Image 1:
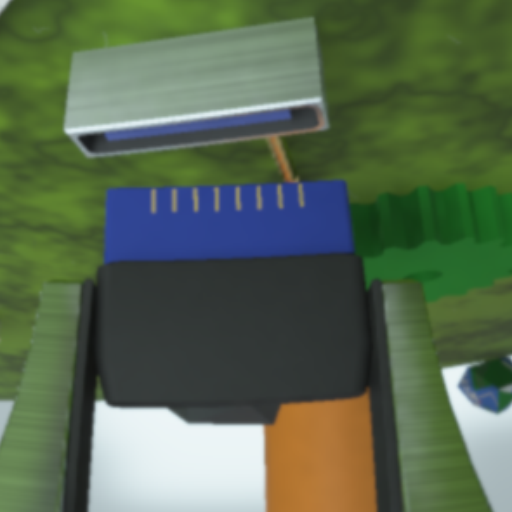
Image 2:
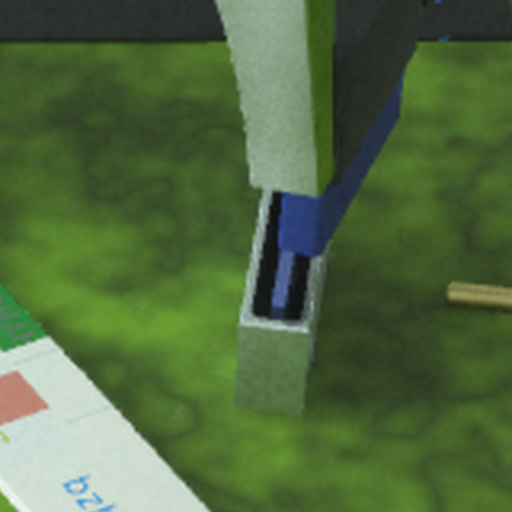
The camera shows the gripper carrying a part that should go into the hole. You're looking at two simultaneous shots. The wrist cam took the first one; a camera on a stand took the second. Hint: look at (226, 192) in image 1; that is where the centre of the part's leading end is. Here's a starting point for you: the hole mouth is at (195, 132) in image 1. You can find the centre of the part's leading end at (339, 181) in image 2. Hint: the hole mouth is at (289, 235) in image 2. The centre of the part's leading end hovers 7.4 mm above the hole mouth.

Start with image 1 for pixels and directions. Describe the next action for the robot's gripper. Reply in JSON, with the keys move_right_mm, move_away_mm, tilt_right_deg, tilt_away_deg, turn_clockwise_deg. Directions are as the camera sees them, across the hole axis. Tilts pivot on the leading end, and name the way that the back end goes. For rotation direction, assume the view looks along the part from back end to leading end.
{"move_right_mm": -4.4, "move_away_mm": -4.8, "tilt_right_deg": -1, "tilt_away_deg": -1, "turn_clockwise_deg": -13}
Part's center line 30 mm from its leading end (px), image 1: (235, 397)
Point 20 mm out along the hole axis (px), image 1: (195, 263)
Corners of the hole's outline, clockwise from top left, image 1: (74, 135), (314, 105), (320, 127), (90, 154)
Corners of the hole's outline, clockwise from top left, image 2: (279, 152), (328, 157), (301, 323), (249, 317)
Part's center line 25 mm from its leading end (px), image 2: (356, 22)
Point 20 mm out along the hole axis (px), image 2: (299, 112)
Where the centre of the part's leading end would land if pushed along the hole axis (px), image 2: (336, 226)
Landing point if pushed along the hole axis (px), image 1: (226, 147)

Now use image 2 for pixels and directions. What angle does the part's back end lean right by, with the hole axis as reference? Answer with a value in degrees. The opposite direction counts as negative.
1

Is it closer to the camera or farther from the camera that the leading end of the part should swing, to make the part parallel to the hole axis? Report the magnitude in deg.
Farther, 1°
